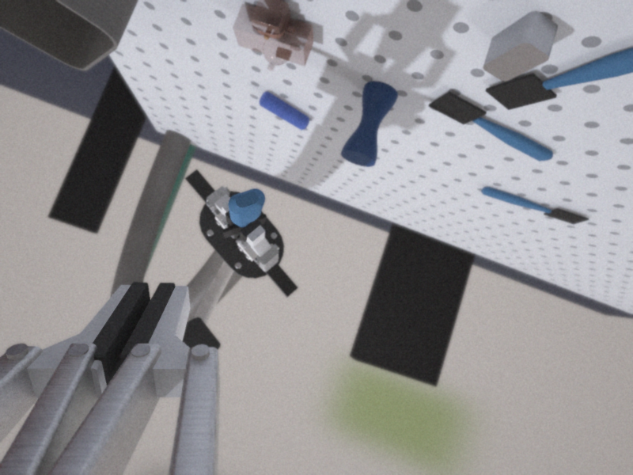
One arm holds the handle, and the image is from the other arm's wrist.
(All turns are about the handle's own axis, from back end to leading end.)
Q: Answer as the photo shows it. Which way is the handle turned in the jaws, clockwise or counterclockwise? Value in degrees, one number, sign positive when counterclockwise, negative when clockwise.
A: -20
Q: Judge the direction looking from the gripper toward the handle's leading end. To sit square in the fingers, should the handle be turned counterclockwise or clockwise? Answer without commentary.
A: Clockwise
